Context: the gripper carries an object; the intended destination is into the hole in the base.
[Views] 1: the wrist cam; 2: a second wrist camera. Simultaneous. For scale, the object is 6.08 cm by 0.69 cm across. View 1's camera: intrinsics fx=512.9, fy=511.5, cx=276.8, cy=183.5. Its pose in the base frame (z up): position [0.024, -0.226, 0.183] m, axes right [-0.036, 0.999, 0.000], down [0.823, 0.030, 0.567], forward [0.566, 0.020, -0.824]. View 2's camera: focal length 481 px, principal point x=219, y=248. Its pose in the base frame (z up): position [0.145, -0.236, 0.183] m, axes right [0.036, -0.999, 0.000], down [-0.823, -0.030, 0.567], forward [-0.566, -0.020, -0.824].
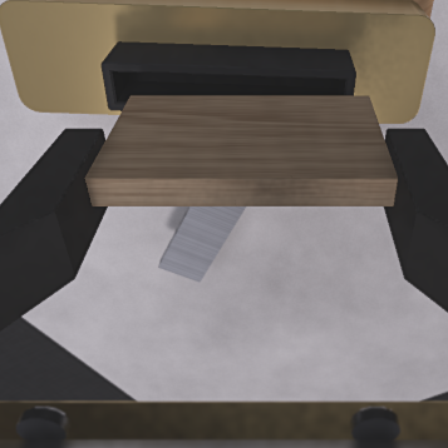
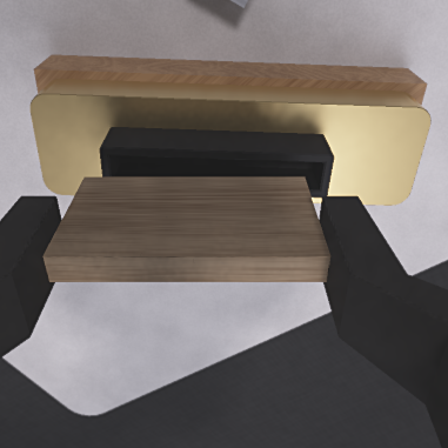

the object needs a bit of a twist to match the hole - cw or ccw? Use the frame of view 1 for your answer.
cw
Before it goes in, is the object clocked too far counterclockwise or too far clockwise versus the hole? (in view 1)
counterclockwise
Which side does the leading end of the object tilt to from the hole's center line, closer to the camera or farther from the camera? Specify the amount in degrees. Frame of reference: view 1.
0°
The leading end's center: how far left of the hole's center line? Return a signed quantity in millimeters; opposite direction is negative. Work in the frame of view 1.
-6
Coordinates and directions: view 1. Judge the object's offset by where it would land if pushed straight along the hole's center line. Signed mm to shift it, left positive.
6 mm
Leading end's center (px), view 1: x=250, y=107
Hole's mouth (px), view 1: x=229, y=91
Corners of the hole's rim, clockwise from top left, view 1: x=111, y=72, x=345, y=80, x=342, y=110, x=116, y=102
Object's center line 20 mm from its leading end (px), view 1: x=246, y=146
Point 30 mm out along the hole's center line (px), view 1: x=219, y=147
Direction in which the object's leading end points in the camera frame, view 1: [0.00, -0.57, 0.82]
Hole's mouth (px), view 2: x=216, y=173
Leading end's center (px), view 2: x=194, y=187
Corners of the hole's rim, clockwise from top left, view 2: x=109, y=156, x=324, y=163, x=319, y=190, x=111, y=183
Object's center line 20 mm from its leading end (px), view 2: x=191, y=225
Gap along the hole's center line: 9 mm
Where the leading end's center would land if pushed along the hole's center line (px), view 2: x=196, y=172
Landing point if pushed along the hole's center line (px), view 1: x=251, y=92
